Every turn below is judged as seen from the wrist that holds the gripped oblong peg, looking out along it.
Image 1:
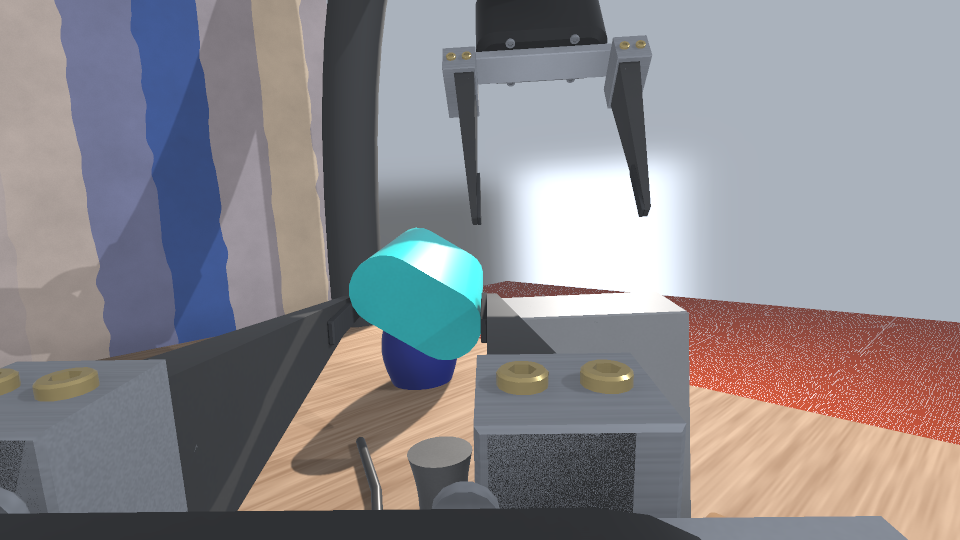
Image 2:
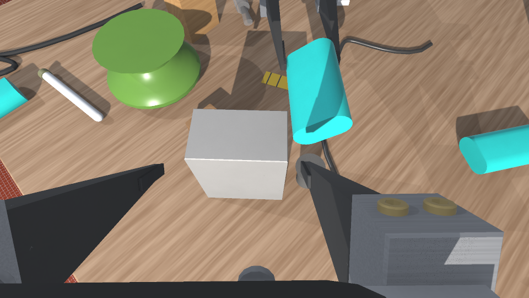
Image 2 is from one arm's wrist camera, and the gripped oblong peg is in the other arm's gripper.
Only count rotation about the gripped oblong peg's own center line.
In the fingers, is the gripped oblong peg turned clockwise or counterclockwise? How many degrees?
Clockwise, 31.7°

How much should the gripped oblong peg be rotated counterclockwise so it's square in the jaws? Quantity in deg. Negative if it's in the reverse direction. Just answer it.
31.7
